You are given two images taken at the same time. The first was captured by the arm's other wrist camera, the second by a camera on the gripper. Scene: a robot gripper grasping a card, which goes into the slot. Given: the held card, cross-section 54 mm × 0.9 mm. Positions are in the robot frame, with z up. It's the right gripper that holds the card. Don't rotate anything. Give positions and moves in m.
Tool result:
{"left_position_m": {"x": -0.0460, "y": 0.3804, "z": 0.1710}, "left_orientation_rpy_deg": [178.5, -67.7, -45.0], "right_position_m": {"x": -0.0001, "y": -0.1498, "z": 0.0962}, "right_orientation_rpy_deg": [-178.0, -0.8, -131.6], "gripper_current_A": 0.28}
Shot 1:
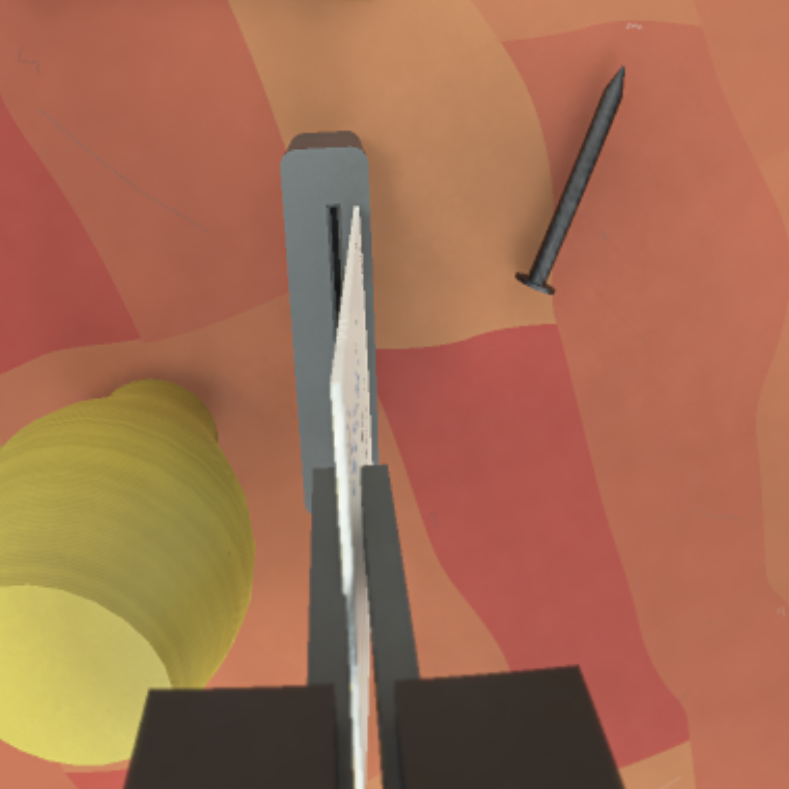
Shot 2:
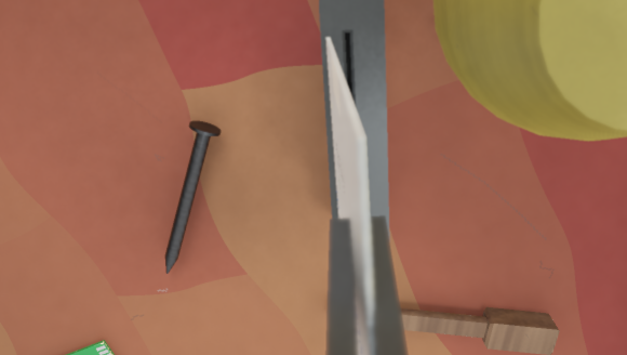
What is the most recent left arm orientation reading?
[178.5, -67.7, -45.0]
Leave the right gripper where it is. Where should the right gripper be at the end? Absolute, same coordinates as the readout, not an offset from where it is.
{"x": -0.0001, "y": -0.1498, "z": 0.0962}
